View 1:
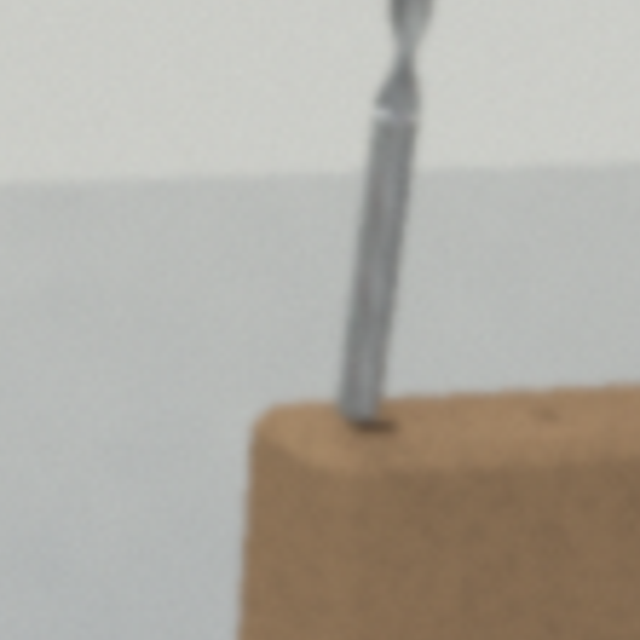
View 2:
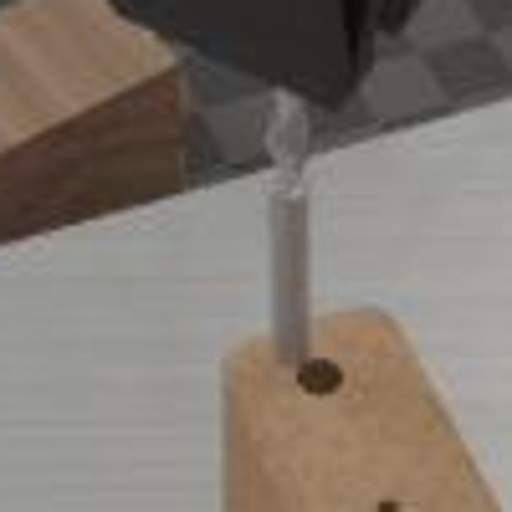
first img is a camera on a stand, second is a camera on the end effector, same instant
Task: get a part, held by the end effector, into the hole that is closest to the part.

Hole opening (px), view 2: (319, 377)
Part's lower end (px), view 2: (290, 352)
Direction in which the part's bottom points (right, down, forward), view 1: [-0.16, 0.95, 0.26]
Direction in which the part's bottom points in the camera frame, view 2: [0.02, 0.64, 0.77]
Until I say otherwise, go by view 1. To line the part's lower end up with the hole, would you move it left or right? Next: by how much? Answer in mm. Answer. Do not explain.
Right, 1.4 mm
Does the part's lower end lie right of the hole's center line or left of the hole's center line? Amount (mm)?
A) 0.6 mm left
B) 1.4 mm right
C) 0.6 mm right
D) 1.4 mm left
D
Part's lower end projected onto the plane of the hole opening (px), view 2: (290, 361)
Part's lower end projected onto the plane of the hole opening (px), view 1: (355, 433)
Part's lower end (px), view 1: (357, 416)
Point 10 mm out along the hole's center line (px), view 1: (383, 300)
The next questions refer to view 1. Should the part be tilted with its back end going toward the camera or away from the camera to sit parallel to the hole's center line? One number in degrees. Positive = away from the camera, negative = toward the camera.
+1
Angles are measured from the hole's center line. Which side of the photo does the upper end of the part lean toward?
The right.
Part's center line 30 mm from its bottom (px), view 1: (406, 36)
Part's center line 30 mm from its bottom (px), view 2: (286, 130)
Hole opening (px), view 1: (374, 426)
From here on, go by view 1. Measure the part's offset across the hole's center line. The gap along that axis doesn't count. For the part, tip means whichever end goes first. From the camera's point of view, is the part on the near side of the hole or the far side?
The near side.
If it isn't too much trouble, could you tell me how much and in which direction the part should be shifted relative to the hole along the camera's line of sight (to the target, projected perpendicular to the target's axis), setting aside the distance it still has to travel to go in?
2.7 mm away from the camera
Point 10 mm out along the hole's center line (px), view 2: (323, 306)
